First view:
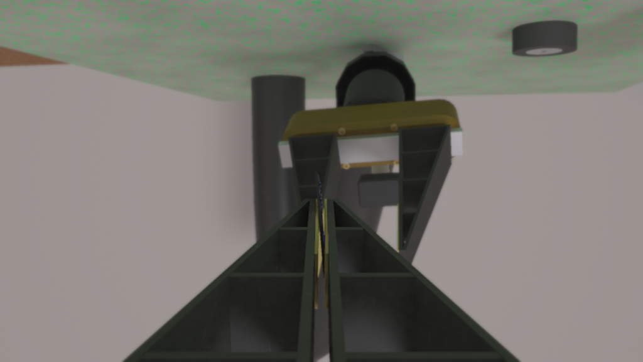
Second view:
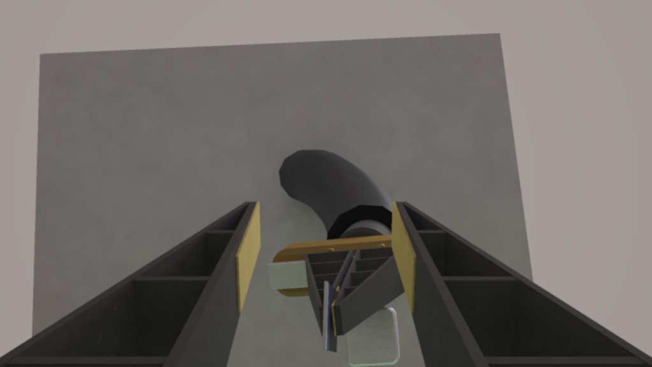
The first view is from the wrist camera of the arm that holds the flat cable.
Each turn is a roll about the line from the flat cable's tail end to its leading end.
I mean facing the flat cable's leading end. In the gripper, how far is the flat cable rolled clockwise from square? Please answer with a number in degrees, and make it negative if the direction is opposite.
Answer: 4
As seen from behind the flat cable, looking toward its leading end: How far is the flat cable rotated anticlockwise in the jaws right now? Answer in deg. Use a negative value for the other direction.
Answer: 4
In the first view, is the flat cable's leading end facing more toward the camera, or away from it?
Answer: Away
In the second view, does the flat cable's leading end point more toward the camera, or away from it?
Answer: Toward
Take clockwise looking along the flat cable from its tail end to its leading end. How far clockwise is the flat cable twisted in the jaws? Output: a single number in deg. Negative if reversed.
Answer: -4
